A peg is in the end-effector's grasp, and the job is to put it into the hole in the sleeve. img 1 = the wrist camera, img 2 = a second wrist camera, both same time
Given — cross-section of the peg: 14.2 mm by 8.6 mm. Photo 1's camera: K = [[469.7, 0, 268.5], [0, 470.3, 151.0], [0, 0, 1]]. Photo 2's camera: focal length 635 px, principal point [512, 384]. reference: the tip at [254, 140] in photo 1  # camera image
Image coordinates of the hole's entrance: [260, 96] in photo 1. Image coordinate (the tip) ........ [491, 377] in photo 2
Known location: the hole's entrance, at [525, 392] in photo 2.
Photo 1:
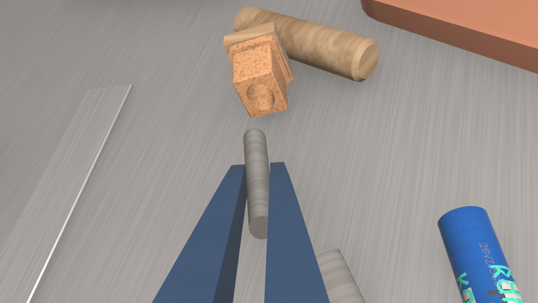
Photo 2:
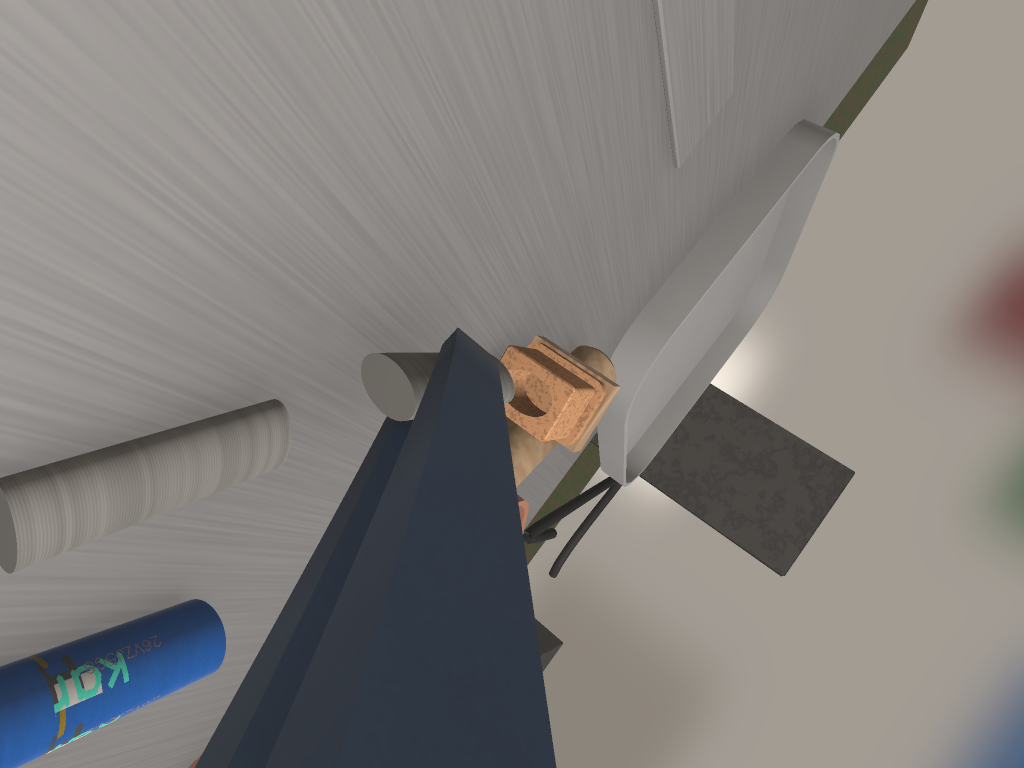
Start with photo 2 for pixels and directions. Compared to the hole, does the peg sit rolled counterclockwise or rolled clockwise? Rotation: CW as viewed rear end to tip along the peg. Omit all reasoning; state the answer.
clockwise
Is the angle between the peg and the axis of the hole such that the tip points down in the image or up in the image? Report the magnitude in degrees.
up, 4 degrees
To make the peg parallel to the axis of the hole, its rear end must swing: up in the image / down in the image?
up
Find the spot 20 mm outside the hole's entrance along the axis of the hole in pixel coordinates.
[490, 392]
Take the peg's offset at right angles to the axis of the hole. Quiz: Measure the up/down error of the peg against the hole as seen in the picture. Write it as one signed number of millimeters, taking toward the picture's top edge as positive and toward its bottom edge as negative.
+3.4 mm
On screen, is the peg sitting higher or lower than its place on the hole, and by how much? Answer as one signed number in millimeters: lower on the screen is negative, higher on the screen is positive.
+3.4 mm
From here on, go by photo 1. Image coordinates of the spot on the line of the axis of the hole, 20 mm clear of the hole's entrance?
[261, 133]
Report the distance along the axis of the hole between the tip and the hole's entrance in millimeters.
21.2 mm
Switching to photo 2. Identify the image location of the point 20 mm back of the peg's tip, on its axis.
[445, 381]
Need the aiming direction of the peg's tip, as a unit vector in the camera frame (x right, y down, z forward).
[0.44, -0.05, 0.90]
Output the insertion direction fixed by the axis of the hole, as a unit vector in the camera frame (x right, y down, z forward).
[0.42, 0.02, 0.91]
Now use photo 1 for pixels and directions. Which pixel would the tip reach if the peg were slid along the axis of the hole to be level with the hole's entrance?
[254, 100]
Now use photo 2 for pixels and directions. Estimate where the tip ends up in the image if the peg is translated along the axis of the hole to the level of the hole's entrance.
[528, 379]
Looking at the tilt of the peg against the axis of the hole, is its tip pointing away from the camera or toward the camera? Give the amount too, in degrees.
toward, 1 degree
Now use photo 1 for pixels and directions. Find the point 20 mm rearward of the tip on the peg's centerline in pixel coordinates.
[258, 181]
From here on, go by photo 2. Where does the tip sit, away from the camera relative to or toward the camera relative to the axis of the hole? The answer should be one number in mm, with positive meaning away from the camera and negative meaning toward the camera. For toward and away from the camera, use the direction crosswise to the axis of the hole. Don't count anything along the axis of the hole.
-0.8
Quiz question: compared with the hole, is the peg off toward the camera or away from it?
Toward it
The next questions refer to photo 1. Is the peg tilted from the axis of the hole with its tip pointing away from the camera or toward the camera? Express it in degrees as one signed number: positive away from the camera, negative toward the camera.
2
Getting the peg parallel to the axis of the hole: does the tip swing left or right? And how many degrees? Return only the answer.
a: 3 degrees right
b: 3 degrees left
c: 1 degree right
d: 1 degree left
a
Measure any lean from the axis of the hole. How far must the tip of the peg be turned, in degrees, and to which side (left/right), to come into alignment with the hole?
3 degrees, right
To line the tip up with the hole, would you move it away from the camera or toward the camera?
toward
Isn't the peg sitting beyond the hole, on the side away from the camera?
Yes
